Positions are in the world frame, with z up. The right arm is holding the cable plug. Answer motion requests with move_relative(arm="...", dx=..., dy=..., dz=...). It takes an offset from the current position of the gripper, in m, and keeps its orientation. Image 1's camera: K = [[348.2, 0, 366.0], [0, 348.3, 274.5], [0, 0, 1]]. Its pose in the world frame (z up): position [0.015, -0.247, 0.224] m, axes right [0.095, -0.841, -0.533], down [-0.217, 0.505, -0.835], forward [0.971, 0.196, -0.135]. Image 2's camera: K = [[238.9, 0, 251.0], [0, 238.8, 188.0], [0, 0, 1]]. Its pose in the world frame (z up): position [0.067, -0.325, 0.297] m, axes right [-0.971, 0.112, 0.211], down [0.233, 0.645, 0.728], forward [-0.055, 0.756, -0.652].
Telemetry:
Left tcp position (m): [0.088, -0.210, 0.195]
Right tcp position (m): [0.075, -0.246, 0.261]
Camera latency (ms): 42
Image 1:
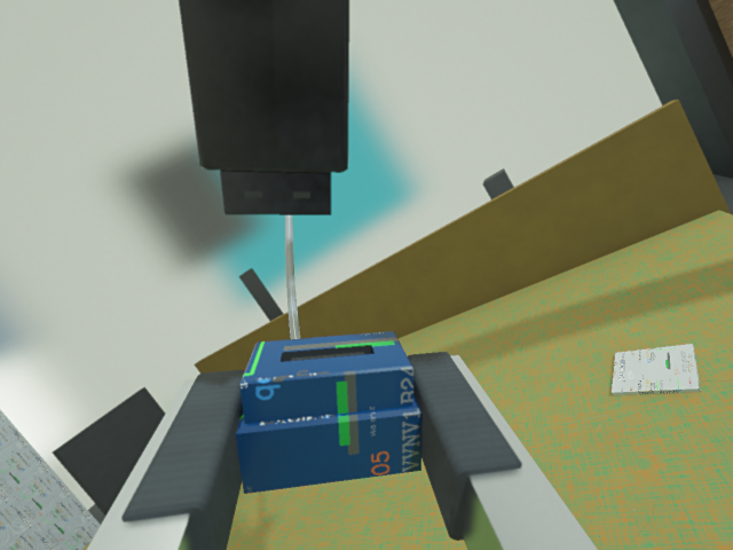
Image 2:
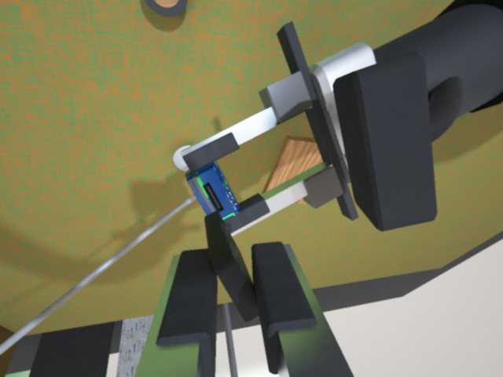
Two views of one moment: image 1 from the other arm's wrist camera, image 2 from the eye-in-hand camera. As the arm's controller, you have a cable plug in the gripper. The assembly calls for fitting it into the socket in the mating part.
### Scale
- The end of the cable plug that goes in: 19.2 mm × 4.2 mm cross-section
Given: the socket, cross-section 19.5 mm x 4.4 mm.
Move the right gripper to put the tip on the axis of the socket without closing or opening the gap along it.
move_relative(arm="right", dx=0.002, dy=-0.006, dz=-0.004)

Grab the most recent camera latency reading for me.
42 ms
